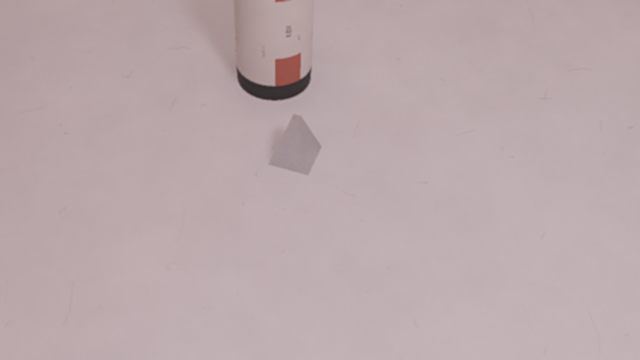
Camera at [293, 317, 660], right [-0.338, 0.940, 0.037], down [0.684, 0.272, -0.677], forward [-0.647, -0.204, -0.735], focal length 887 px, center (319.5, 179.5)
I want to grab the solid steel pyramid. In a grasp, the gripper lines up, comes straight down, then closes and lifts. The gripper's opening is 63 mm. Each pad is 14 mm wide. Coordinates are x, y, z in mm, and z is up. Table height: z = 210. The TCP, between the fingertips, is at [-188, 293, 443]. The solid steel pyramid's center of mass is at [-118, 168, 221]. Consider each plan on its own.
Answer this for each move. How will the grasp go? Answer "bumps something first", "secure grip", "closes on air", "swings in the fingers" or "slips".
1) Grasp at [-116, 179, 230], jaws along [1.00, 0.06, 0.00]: secure grip
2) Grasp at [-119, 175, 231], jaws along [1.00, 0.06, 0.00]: secure grip
